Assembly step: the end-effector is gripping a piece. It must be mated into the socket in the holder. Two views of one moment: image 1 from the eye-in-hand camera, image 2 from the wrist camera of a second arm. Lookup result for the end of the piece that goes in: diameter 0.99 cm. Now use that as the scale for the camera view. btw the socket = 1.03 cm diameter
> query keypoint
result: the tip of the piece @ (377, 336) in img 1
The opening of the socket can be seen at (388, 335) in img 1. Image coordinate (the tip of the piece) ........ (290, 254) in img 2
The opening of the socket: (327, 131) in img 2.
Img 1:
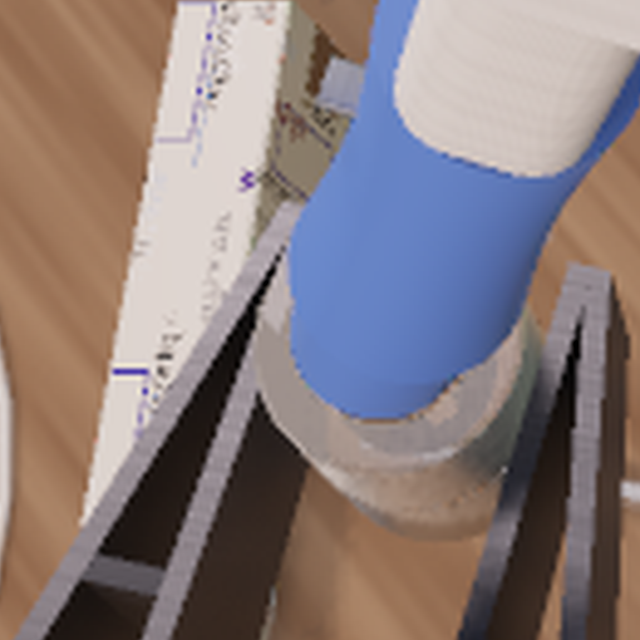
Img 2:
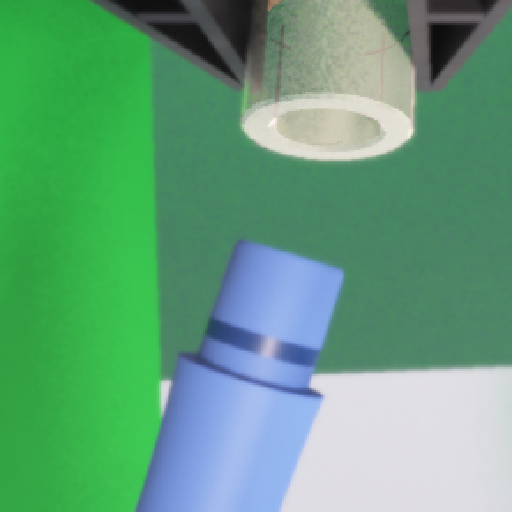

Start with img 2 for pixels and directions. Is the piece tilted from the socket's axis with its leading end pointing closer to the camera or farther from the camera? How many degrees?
14.5 degrees closer
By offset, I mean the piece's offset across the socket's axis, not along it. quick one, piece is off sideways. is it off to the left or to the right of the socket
to the left
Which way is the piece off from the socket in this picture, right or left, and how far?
Left, 2.6 mm
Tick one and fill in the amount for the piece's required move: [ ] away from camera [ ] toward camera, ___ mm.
Away from camera, 2.1 mm
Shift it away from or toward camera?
Away
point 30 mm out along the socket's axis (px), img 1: (289, 200)
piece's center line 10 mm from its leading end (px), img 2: (253, 371)
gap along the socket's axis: 12.5 mm
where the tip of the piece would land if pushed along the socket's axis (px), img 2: (300, 121)
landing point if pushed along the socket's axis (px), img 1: (413, 384)
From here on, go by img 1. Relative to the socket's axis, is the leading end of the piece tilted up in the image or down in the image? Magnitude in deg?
8.2 degrees down
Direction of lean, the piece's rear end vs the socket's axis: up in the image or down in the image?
up
